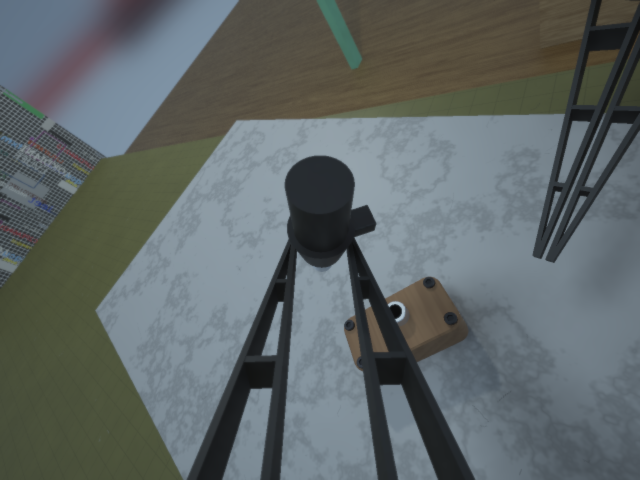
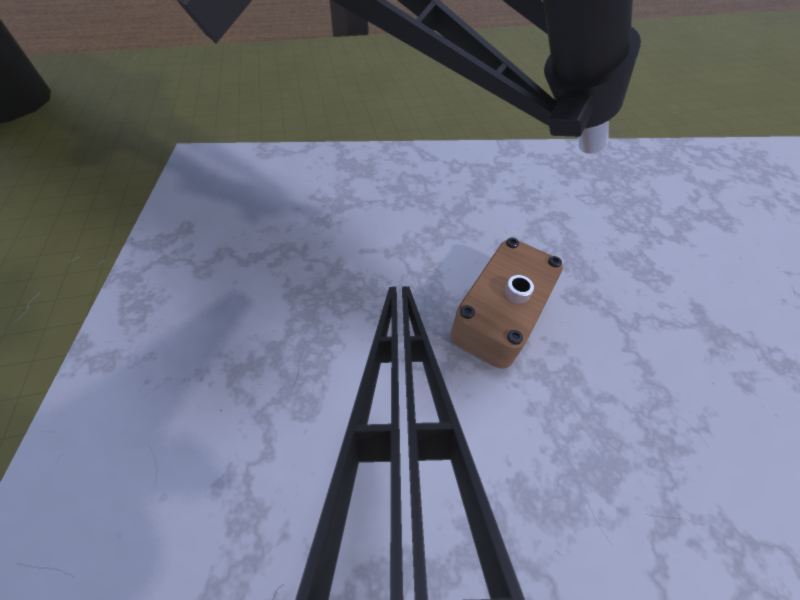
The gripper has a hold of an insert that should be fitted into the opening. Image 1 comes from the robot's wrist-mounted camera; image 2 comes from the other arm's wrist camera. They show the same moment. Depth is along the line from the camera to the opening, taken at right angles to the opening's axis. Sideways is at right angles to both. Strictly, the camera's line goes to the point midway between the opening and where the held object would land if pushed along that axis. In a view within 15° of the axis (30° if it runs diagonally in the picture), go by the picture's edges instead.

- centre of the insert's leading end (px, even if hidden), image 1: [322, 262]
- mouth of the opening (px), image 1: [394, 311]
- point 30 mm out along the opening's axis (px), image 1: [374, 292]
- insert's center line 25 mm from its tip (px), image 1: [321, 237]
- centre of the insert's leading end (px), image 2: [593, 143]
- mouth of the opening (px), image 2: [521, 284]
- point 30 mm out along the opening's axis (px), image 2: [542, 241]
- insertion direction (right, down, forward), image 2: [-0.03, 0.59, 0.81]
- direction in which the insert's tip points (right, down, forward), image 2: [0.47, 0.36, 0.81]
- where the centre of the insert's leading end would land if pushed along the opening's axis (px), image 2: [526, 276]
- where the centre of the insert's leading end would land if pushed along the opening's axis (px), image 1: [384, 316]

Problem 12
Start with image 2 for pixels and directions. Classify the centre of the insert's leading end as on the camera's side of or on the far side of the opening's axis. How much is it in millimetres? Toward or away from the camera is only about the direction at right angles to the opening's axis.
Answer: far side, 6 mm

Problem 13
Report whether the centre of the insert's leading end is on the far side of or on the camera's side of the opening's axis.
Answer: far side

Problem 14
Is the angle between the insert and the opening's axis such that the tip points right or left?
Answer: right

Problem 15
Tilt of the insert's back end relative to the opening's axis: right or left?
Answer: left

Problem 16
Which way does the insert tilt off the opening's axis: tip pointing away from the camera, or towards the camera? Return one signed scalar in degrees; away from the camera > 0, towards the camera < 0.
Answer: +26

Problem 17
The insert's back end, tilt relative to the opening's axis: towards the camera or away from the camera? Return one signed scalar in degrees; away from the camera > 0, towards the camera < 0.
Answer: -26

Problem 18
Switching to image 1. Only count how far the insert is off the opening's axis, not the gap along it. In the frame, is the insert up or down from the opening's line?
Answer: It's down from the line in the frame.

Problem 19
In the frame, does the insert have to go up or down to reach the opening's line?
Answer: It has to go up in the frame.
